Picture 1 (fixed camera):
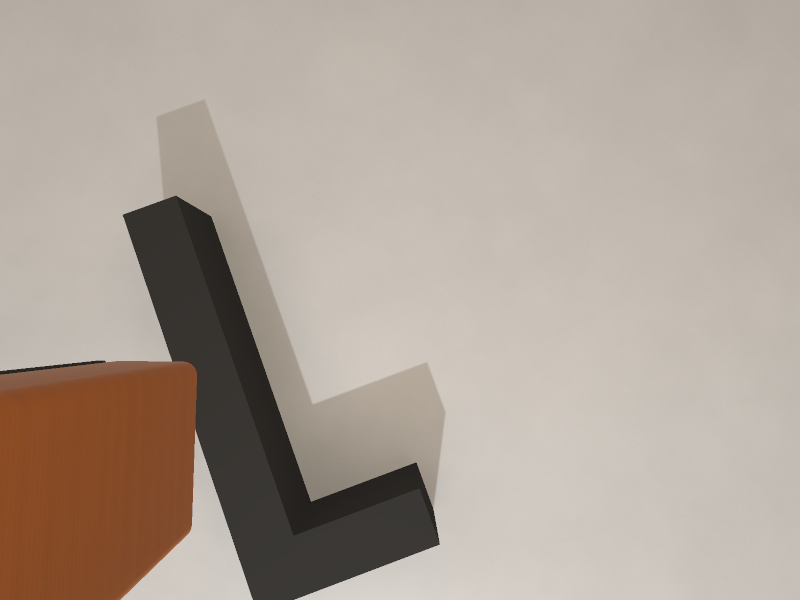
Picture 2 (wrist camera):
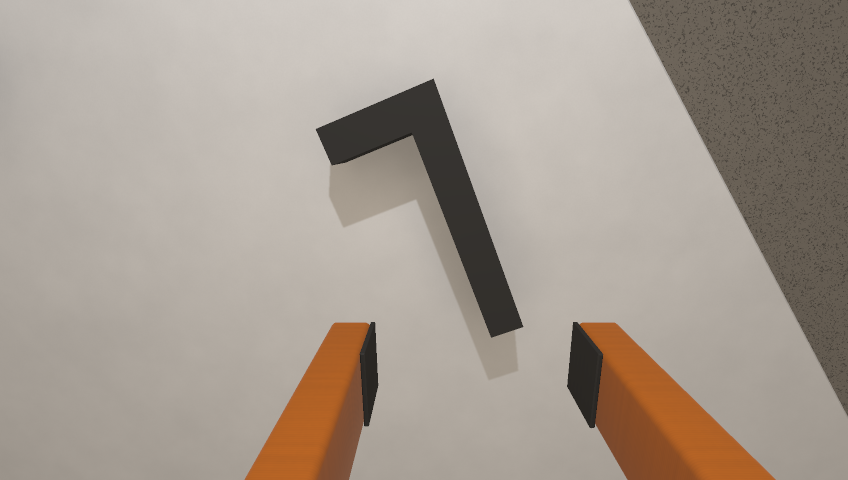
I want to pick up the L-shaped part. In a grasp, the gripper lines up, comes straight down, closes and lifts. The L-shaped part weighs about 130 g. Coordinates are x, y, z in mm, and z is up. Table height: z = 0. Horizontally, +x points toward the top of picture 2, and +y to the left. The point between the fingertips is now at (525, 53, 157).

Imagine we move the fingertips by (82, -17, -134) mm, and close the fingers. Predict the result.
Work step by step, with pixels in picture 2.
Open fingertips: (438, 97) and (530, 95)
Their height above the table: 23 mm
Way in: a finger hits the L-shaped part at (436, 109).
Answer: A finger hits the L-shaped part on the way in.

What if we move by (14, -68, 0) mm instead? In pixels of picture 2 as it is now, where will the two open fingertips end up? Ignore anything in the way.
(635, 311) and (842, 311)

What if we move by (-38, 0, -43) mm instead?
(395, 380) and (523, 380)
